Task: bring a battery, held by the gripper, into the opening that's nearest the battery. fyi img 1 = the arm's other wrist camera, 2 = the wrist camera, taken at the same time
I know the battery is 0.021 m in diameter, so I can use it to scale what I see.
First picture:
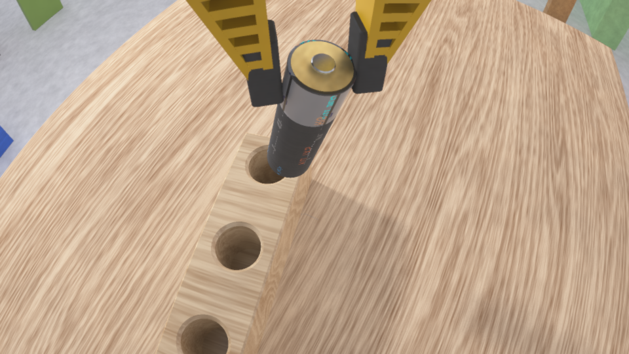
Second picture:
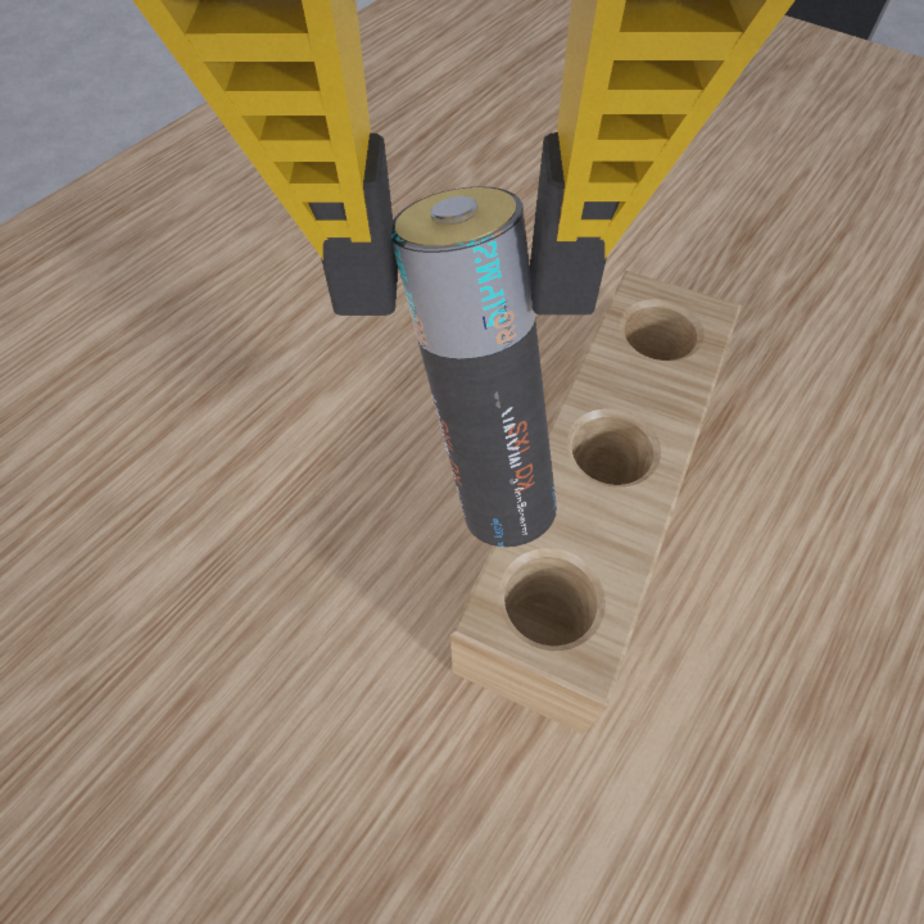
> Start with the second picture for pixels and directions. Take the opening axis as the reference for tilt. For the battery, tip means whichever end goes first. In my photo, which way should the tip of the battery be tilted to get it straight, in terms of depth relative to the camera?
Away from the camera
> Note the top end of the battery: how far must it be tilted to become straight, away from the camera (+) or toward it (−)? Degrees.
-11°
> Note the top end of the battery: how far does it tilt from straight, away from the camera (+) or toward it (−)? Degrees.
11°
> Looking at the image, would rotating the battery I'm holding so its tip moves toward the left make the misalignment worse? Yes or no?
No
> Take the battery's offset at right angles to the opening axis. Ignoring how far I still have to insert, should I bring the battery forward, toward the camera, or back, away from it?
I should bring it forward.
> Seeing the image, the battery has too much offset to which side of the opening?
The left
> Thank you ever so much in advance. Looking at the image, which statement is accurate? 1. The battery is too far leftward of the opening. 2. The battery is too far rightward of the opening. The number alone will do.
1
